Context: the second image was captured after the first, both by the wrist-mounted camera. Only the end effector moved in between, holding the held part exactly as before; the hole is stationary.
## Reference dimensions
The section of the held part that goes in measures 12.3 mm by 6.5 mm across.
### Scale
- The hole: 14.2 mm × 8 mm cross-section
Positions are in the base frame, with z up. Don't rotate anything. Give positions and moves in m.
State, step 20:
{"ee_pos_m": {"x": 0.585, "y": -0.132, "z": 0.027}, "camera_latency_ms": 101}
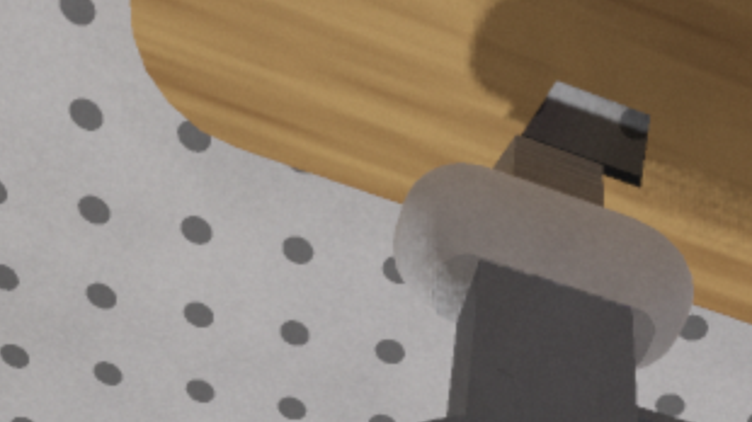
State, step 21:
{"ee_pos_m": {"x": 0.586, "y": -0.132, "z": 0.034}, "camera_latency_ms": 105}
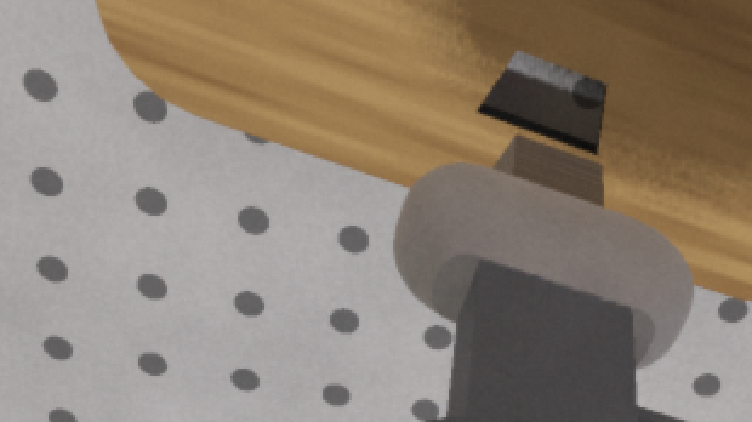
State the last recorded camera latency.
105 ms
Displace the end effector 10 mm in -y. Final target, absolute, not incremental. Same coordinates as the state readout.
{"x": 0.586, "y": -0.142, "z": 0.034}
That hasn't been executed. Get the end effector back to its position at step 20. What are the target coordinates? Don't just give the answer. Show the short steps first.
Now at {"x": 0.586, "y": -0.132, "z": 0.034}
Move by {"x": -0.001, "y": 0.000, "z": -0.007}
x: 0.586 - 0.001 = 0.585
y: -0.132 + 0.000 = -0.132
z: 0.034 - 0.007 = 0.027
Answer: {"x": 0.585, "y": -0.132, "z": 0.027}
